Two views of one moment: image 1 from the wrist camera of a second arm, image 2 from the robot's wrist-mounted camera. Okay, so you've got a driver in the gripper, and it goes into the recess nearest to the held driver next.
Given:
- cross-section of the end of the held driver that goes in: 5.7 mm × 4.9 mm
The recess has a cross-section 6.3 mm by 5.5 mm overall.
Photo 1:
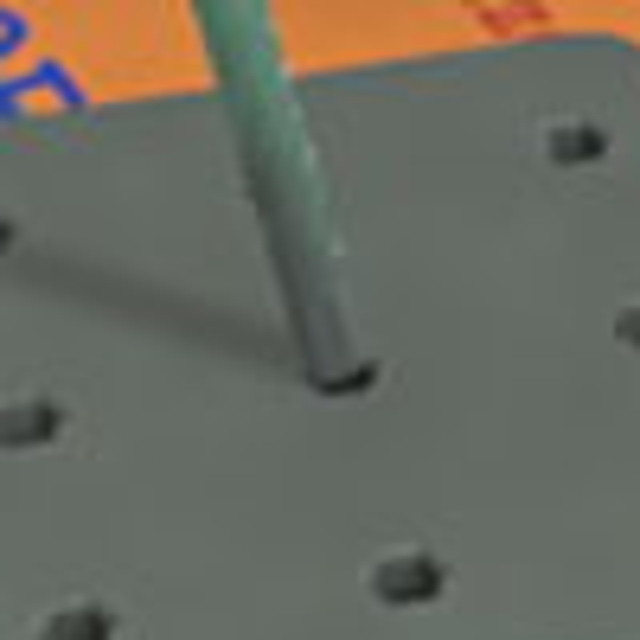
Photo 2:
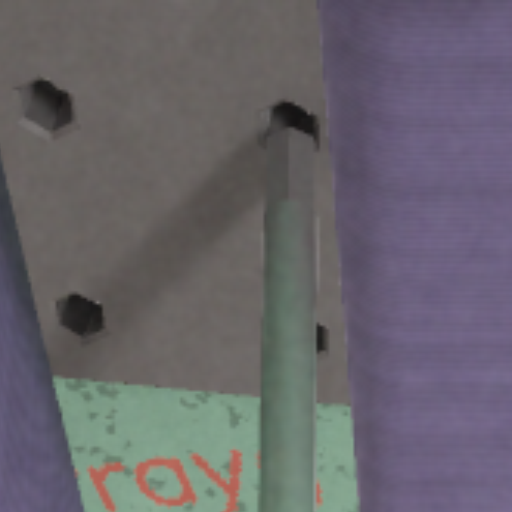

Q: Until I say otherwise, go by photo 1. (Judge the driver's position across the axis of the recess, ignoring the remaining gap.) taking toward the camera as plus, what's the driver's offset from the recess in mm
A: +0.7 mm
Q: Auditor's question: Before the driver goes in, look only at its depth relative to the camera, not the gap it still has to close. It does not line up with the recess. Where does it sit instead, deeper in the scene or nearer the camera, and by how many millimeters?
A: Nearer the camera, 0.7 mm
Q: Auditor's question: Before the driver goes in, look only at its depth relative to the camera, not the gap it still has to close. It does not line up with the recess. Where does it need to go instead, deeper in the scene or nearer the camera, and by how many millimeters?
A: Deeper in the scene, 0.7 mm
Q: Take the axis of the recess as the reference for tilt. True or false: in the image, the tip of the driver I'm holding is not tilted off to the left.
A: True
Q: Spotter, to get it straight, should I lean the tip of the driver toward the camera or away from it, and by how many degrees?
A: Toward the camera, 11°
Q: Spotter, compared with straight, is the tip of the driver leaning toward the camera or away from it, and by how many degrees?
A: Away from the camera, 11°
